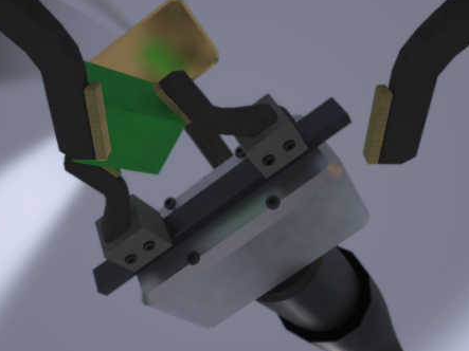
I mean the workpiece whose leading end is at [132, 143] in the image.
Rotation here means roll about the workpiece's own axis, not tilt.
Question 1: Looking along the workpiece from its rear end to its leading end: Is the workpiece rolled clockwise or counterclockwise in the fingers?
clockwise

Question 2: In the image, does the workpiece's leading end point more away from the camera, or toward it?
toward
